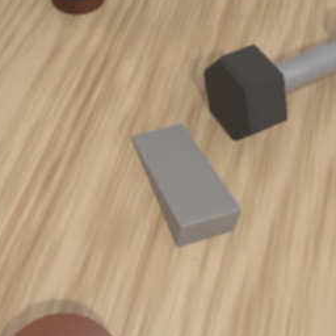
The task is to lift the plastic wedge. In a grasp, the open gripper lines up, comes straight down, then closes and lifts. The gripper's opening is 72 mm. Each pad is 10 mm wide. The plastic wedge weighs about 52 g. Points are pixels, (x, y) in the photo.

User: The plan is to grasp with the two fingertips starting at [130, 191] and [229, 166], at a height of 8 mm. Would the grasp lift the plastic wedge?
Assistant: Yes
